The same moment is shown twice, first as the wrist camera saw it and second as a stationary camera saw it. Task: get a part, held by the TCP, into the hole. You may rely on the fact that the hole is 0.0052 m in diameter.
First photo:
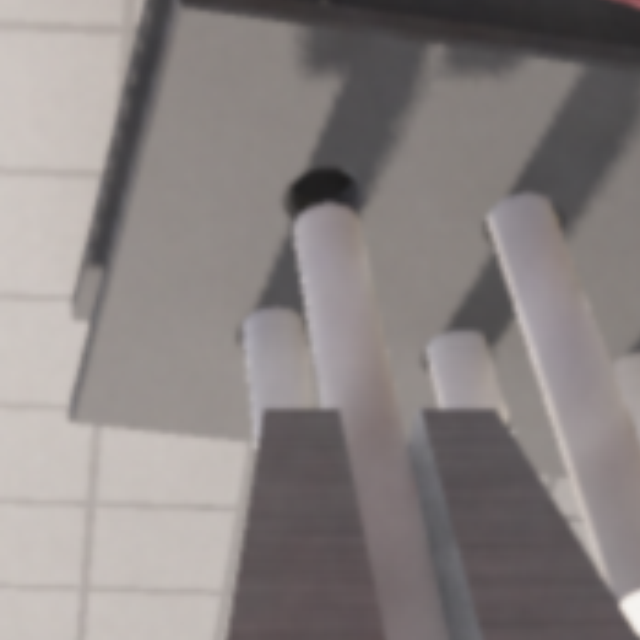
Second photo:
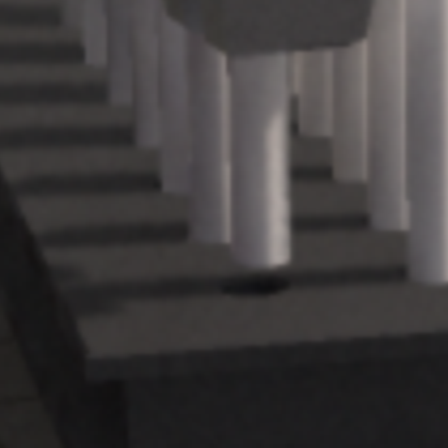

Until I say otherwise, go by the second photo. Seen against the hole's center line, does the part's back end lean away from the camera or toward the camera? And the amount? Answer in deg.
0 degrees
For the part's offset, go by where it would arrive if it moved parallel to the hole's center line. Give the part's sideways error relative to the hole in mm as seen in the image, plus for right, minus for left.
+1 mm
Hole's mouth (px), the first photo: (324, 197)
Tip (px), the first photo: (327, 228)
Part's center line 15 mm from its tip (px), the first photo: (359, 399)
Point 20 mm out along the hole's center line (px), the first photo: (367, 428)
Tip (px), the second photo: (260, 258)
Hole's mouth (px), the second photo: (252, 285)
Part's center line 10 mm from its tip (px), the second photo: (258, 141)
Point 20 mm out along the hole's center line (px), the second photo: (246, 51)
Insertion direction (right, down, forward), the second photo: [0.01, 0.94, 0.34]
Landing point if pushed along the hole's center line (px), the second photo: (261, 284)
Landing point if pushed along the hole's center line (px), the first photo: (323, 205)
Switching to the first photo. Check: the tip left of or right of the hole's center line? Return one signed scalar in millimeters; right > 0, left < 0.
0
